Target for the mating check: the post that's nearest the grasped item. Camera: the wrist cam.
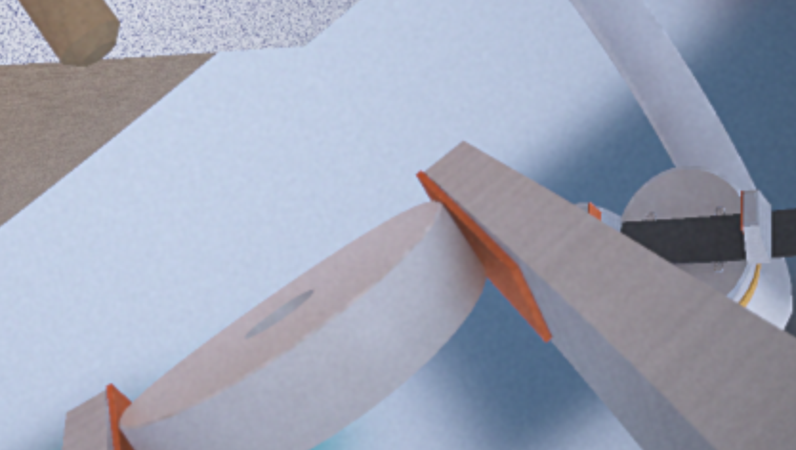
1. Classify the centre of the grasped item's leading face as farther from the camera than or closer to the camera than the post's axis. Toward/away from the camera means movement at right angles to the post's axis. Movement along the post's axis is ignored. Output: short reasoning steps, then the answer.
Leading end at (279, 314), post at (98, 54)
Gap along the axis ≈ 38.4 mm
Pushed straight on, it lands at (94, 48)
Its miss has a component of 7.2 px closer to the camera
Scale that way ≈ 2.15 px/mm
Offset = 7.2 / 2.15 = 3.3 mm
So: closer
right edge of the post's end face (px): (116, 41)
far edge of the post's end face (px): (102, 58)
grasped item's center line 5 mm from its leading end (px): (303, 348)
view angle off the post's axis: 75°
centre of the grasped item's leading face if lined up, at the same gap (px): (277, 310)
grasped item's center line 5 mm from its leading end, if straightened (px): (303, 348)
